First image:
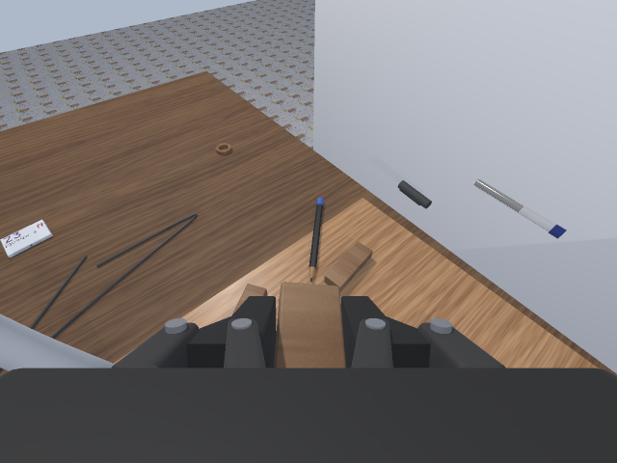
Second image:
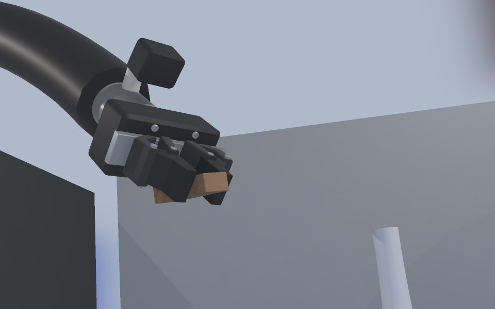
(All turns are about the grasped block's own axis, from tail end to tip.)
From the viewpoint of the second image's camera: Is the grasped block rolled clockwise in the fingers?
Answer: No
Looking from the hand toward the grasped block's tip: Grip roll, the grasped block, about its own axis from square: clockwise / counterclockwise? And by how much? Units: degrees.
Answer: 8.3° clockwise
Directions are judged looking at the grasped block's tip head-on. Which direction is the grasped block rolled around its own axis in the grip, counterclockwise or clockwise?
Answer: Counterclockwise
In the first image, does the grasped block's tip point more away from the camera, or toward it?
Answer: Away
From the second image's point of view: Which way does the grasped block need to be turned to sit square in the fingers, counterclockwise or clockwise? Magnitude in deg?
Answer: 8.3° clockwise
